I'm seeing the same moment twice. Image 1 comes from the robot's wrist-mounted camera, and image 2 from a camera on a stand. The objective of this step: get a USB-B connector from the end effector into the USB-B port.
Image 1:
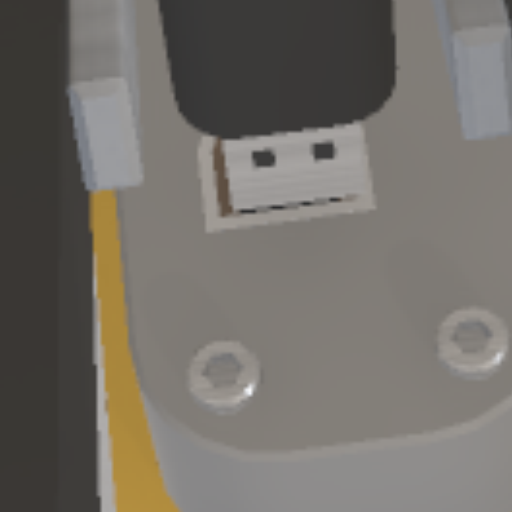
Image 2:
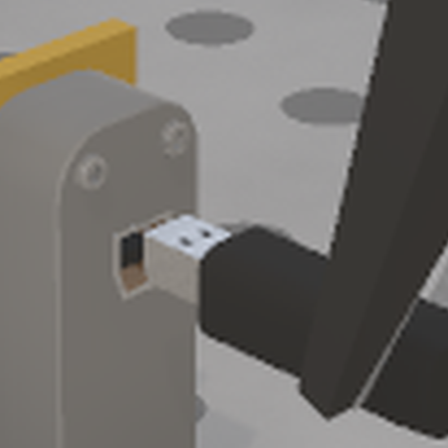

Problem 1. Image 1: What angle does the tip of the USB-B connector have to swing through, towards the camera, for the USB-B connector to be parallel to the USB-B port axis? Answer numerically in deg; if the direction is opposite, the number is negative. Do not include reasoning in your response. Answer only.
0
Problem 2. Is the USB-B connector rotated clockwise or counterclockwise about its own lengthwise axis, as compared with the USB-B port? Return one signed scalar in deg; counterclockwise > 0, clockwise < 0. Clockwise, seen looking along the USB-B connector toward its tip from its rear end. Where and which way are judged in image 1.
0
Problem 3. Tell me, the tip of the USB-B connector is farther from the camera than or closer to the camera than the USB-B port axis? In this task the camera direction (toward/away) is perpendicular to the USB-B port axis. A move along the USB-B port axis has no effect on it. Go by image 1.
closer
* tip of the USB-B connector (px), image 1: (292, 152)
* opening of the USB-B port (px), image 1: (282, 153)
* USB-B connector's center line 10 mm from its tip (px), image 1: (282, 61)
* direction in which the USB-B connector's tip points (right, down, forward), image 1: [0.08, 0.62, 0.78]
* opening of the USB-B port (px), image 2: (142, 257)
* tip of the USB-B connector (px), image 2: (163, 249)
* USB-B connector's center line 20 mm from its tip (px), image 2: (276, 300)
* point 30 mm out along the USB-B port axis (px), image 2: (314, 333)
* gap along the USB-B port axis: 0.004 m
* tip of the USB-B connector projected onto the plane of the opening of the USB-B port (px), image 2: (139, 238)
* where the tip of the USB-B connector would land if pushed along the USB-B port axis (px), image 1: (297, 190)
